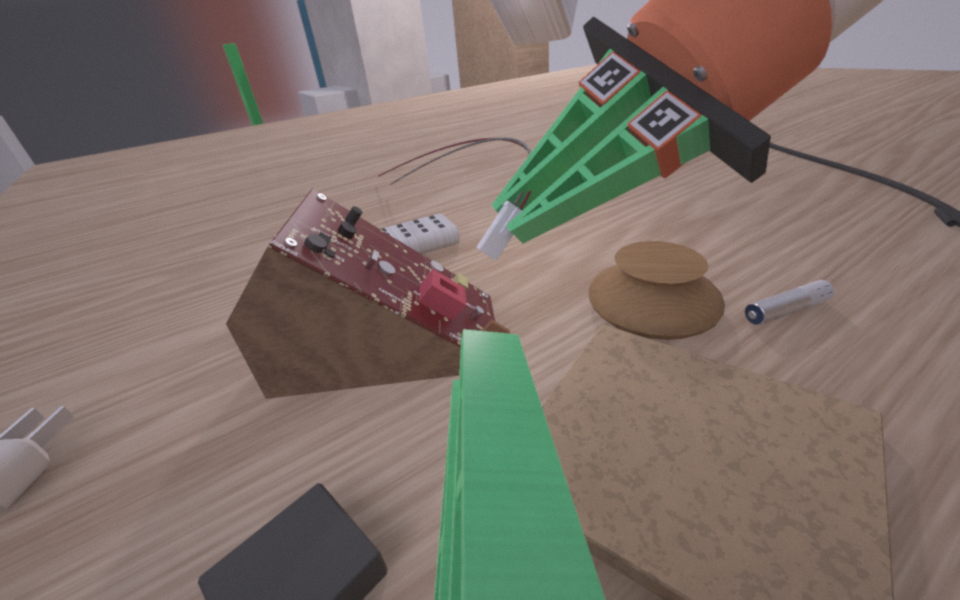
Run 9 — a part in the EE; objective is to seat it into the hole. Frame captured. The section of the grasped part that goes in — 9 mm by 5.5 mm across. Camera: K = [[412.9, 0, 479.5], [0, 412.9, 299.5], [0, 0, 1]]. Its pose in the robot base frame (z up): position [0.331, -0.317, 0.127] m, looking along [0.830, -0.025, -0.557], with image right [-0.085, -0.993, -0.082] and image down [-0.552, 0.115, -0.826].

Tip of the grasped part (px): (486, 254)
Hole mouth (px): (449, 286)
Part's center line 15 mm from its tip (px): (506, 223)
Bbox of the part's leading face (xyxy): [475, 247, 496, 261]
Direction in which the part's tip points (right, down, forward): [-0.55, 0.82, 0.12]
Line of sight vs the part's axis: 89°
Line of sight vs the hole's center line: 65°
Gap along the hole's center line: 0.0215 m
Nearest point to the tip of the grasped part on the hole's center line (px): (479, 249)
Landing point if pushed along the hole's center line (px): (456, 290)
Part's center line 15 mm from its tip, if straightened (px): (508, 226)

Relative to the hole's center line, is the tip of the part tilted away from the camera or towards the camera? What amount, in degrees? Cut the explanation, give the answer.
17° towards

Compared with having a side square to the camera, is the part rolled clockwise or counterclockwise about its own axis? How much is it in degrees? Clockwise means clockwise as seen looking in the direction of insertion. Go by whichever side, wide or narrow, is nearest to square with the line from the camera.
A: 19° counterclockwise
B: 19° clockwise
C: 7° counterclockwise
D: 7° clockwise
A

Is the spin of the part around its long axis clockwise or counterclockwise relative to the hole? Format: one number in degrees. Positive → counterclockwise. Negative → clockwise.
-1

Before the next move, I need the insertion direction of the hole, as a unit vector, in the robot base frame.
[0.00, 0.67, -0.74]

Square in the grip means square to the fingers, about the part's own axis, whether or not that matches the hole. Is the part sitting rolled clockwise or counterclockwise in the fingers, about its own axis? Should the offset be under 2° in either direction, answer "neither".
Clockwise

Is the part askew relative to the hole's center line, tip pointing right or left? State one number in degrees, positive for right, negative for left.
6

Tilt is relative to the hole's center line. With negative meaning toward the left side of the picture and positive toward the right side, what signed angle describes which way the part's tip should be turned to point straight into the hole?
-6°

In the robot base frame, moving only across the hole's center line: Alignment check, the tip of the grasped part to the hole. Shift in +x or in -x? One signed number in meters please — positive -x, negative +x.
0.0000

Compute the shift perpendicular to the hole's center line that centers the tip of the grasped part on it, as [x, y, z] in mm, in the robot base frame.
[0.0, 2.7, 2.4]
